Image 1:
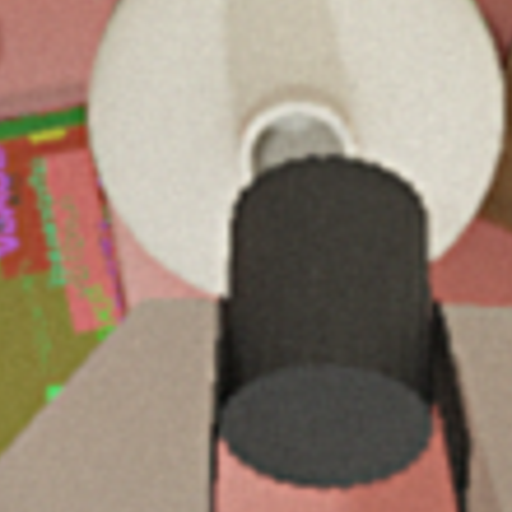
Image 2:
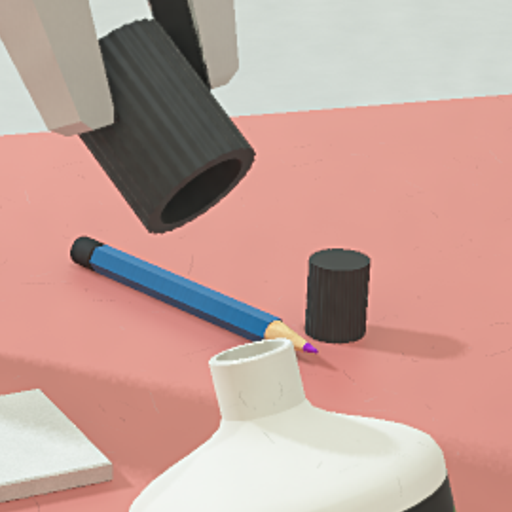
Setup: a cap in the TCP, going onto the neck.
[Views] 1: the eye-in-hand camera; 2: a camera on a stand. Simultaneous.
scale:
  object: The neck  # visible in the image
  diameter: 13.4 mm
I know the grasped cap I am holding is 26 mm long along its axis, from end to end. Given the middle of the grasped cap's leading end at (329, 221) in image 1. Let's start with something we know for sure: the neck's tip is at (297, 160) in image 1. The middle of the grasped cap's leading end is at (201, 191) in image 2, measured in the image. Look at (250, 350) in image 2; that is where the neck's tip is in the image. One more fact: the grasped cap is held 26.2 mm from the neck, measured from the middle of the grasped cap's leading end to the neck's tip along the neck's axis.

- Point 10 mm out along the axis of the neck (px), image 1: (298, 183)
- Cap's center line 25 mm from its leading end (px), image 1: (326, 424)
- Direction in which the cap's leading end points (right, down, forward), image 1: [0.02, -0.73, 0.68]
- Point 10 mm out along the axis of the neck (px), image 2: (235, 289)
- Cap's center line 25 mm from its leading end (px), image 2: (109, 67)
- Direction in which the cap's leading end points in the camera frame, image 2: [0.55, 0.81, -0.22]
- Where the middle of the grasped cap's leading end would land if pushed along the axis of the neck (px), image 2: (240, 356)
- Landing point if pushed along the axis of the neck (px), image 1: (324, 156)
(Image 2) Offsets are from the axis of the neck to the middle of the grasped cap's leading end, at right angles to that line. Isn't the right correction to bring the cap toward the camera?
No
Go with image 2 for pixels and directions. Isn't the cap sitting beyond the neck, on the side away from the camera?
No
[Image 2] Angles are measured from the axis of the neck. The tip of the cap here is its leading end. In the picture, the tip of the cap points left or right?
right
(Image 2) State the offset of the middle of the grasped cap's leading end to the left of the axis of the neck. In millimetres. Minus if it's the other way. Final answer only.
1.7
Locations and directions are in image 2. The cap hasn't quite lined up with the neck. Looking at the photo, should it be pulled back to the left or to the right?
It should be pulled back to the right.
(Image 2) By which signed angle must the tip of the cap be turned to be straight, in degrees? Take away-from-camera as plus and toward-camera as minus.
+25°
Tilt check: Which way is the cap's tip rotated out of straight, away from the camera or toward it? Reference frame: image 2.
The tip is rotated 25° toward the camera.
